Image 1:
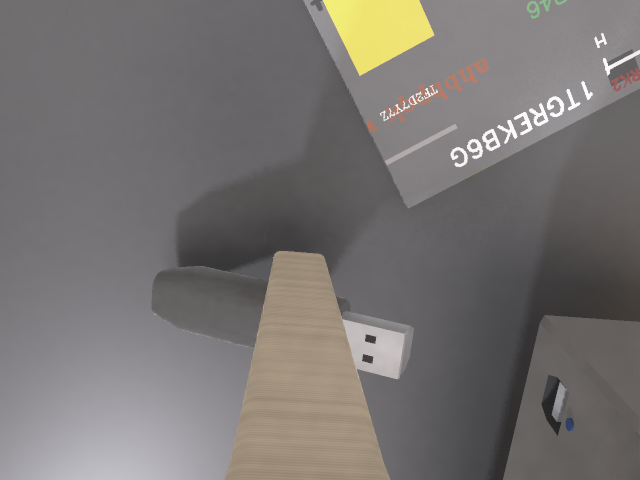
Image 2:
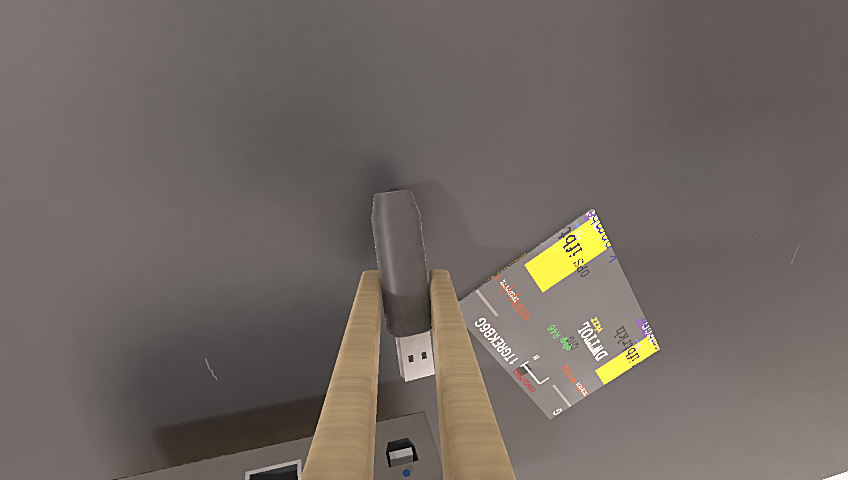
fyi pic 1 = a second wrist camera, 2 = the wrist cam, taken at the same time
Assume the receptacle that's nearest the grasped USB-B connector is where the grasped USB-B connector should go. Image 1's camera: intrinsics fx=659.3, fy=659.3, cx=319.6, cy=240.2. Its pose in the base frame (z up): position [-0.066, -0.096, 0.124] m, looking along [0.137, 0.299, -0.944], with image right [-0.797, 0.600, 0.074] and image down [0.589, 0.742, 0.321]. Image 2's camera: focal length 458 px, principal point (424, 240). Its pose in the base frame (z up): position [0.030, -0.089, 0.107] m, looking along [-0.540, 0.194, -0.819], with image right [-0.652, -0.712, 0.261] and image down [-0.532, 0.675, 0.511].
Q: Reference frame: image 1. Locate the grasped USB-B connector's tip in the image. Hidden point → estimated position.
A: (407, 349)

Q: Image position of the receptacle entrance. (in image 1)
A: (553, 401)

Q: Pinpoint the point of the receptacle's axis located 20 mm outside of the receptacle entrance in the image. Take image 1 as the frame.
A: (437, 394)

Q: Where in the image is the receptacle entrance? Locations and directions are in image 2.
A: (400, 451)

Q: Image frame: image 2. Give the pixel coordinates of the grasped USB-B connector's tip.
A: (415, 373)

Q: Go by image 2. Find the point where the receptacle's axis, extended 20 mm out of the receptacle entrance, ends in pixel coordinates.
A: (399, 404)

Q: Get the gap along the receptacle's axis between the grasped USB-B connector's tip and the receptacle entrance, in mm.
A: 25 mm

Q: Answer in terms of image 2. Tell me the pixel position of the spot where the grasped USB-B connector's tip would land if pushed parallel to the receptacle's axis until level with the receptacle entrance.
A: (415, 432)

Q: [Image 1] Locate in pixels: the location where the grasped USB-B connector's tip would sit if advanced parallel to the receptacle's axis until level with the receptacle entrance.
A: (549, 358)

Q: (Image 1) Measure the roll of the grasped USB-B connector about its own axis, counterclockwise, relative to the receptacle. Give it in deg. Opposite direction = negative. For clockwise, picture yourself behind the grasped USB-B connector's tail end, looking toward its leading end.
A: 5

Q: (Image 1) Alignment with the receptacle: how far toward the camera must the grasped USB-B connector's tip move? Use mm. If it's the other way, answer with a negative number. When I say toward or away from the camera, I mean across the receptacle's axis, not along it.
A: 1

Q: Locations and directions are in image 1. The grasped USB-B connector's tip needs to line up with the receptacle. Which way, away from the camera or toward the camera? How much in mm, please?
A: Toward, 1 mm

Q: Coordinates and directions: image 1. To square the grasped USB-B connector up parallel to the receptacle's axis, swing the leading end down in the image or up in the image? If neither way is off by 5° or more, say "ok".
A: Up

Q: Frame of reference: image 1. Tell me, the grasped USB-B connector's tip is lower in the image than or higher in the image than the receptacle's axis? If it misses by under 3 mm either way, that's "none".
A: Higher

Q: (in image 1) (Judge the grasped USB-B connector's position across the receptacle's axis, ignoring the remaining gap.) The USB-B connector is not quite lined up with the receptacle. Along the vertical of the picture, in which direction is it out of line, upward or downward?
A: Upward

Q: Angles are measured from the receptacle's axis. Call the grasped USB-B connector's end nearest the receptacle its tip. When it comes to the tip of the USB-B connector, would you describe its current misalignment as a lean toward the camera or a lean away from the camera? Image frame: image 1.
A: Toward

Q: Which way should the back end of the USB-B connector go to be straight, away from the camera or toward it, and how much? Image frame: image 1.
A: Toward the camera, 23 degrees.

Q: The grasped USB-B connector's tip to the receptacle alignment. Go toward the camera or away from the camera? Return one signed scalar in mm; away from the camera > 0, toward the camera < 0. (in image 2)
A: -6

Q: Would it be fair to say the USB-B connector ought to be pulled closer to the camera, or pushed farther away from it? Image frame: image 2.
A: pulled
